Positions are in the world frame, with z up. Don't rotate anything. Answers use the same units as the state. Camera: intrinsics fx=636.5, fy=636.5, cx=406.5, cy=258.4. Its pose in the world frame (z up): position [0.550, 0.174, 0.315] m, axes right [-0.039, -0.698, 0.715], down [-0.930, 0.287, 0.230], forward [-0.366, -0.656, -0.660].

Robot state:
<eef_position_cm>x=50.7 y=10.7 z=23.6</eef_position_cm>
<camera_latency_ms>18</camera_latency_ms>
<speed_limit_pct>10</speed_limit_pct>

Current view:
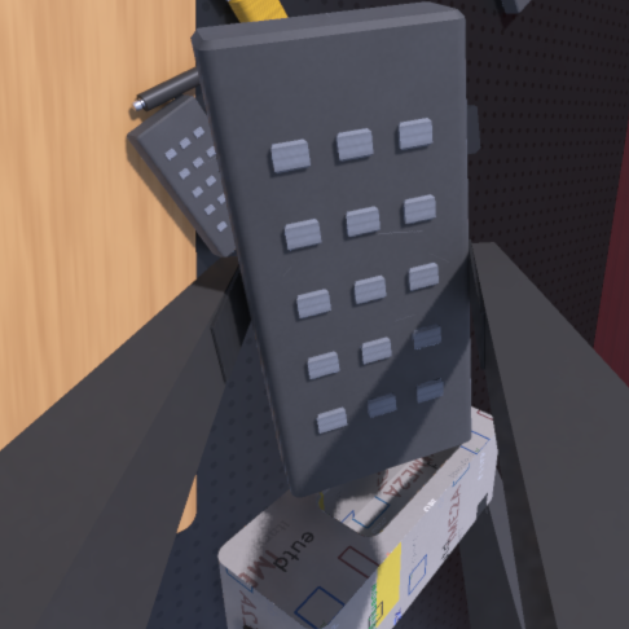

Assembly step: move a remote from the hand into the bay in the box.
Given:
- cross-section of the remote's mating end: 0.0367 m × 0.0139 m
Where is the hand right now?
x=50.7 y=10.7 z=23.6
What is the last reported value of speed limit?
10%
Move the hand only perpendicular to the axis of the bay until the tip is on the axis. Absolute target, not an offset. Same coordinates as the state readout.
x=50.7 y=9.9 z=23.5
